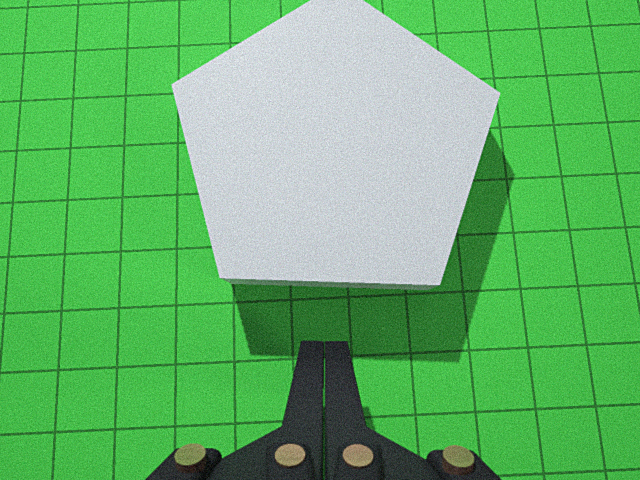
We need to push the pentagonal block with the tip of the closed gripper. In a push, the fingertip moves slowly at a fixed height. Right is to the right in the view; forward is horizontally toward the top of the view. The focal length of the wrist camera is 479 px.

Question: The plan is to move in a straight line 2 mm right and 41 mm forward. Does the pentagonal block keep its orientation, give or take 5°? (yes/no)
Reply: yes

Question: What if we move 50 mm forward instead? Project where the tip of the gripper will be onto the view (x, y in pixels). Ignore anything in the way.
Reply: (323, 173)
